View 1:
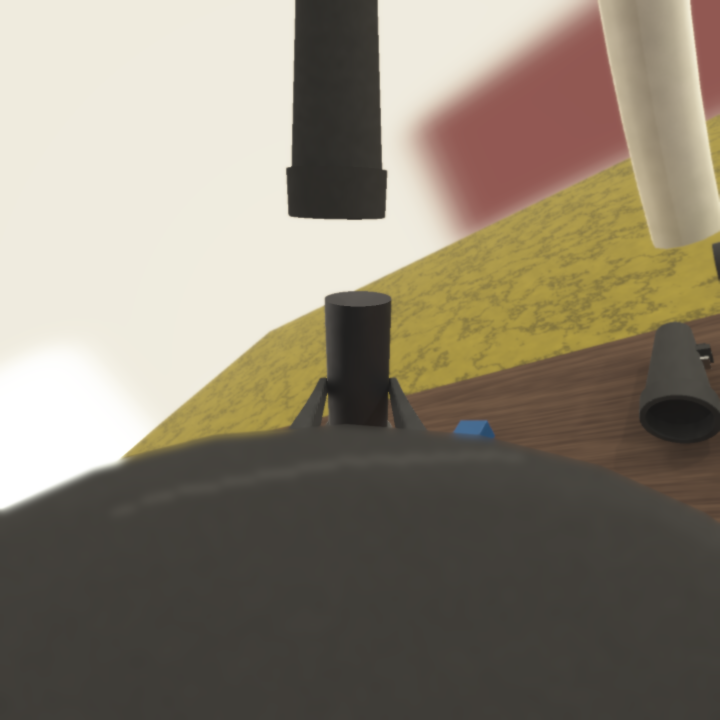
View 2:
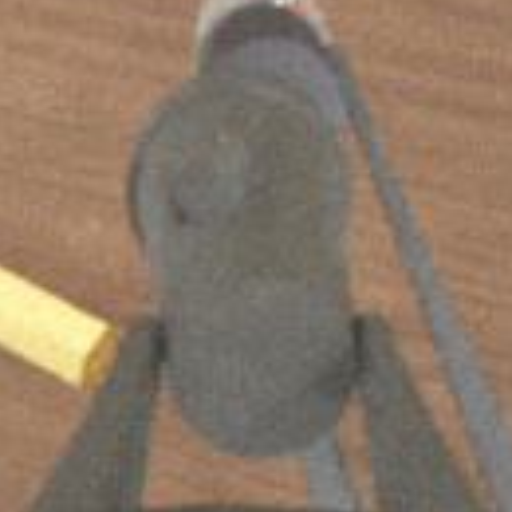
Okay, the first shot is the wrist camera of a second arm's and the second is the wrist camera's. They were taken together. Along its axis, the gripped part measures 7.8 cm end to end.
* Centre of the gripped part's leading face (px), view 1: (337, 216)
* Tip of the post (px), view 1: (357, 298)
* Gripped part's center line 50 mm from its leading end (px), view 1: (336, 12)
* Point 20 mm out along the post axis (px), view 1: (357, 237)
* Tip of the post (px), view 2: (271, 112)
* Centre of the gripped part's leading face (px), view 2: (237, 172)
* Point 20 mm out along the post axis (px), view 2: (274, 137)
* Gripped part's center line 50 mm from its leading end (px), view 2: (250, 278)
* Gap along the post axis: 26.2 mm
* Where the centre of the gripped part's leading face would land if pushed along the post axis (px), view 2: (236, 136)
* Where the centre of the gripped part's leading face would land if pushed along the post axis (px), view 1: (339, 299)
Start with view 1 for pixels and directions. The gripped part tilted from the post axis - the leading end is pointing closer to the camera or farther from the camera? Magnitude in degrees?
Farther, 1°
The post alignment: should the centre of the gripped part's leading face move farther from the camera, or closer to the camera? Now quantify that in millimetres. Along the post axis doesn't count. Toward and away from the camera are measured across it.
Farther, 1.5 mm
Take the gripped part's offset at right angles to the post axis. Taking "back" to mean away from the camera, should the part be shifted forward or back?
back
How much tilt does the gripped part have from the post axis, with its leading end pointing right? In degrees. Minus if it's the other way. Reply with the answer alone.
-1
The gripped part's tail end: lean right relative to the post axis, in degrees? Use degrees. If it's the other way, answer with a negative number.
+1
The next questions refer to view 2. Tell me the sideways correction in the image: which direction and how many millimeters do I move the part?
Right, 5.4 mm
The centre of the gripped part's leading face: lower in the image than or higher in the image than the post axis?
Lower
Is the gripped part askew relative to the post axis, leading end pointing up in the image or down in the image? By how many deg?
Up, 1°
